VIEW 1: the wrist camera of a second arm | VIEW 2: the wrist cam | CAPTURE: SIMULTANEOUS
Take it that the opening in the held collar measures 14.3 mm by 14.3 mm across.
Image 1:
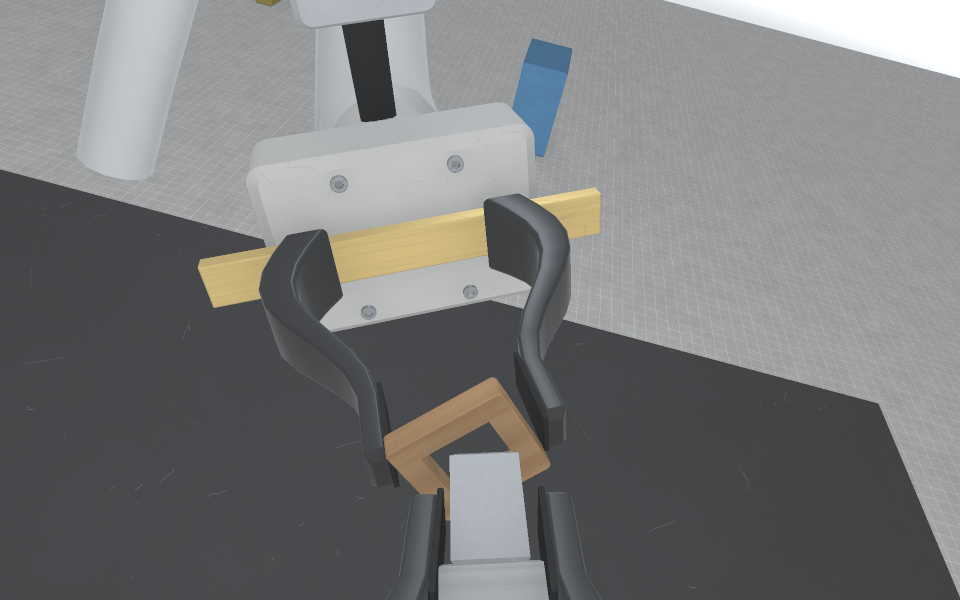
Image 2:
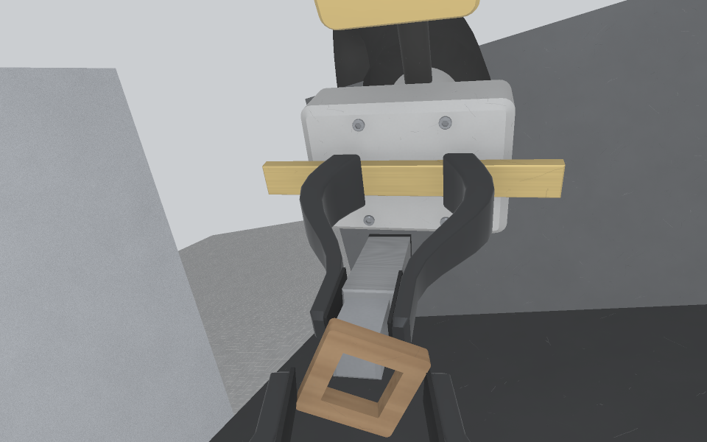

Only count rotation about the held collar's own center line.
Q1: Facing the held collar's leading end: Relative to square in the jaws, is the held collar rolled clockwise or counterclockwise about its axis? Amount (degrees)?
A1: counterclockwise, 22°
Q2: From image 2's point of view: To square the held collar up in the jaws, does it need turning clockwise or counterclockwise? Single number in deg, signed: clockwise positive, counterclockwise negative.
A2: -22
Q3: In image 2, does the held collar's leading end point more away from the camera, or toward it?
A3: away
